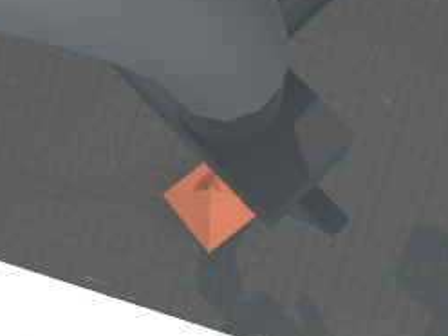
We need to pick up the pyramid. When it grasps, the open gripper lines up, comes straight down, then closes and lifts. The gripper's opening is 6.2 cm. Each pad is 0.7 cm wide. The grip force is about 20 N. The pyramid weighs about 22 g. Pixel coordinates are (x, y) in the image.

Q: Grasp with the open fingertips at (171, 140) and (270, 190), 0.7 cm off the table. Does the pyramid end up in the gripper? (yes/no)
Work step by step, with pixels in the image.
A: Way in: clear.
The fingers overlap it by 1.2 cm from their tips.
They meet a corner or a slope.
That's too steep for friction to hold.
Answer: no
